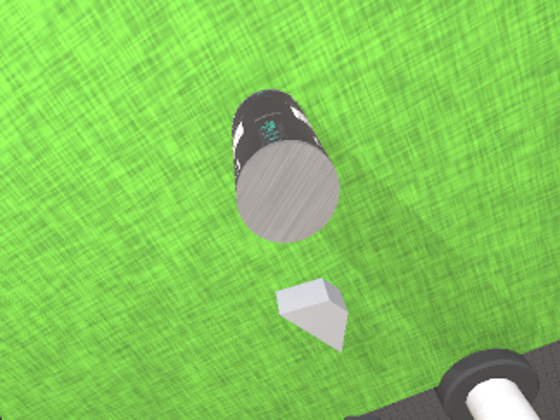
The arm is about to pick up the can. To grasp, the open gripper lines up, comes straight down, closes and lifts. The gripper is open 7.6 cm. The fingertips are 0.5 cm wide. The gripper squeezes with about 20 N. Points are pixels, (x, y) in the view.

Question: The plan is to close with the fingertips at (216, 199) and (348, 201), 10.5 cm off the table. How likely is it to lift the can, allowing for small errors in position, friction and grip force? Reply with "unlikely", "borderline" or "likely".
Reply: borderline
